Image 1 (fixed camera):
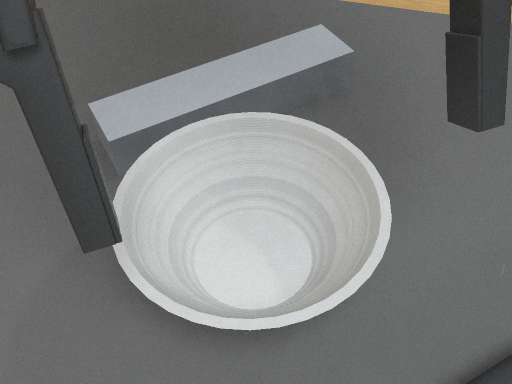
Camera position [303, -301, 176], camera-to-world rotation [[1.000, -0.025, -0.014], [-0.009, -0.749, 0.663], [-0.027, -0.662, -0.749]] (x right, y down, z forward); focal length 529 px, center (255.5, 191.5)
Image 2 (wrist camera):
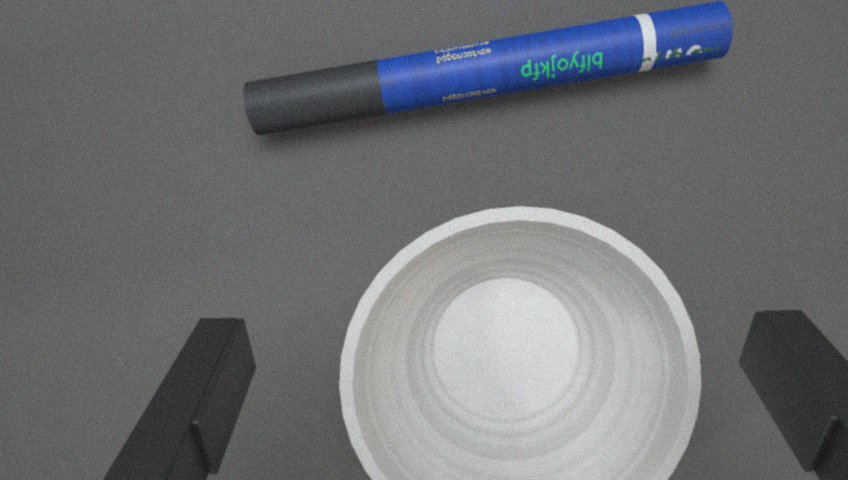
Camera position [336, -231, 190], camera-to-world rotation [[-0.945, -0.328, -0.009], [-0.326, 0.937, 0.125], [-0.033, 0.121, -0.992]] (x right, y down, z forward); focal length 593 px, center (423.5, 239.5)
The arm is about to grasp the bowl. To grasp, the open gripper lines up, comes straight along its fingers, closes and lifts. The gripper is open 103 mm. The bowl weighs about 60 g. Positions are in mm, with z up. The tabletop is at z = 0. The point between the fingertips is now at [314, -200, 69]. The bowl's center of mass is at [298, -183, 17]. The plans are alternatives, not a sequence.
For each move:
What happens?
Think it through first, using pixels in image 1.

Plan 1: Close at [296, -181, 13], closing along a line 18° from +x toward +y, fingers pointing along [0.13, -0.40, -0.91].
Open fingertips: [111, 280] and [368, 207]
Their height above the table: 13 mm
Way in: clear.
The fingers overlap it by 31 mm from their tips.
Width at the pads: 93 mm
Once gripped, the pads press on it about 10° from head-on.
Weight: about 60 g
Center of mass: [252, 237]
The pads can hold that.
Answer: It's held firmly, and lifts cleanly.

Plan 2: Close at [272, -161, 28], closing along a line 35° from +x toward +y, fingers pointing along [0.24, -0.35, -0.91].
Open fingertips: [55, 241] and [288, 123]
Their height above the table: 28 mm
Way in: clear.
The fingers overlap it by 14 mm from their tips.
They meet a corner or a slope.
That's too steep for friction to hold.
Answer: It slips out as the fingers close.
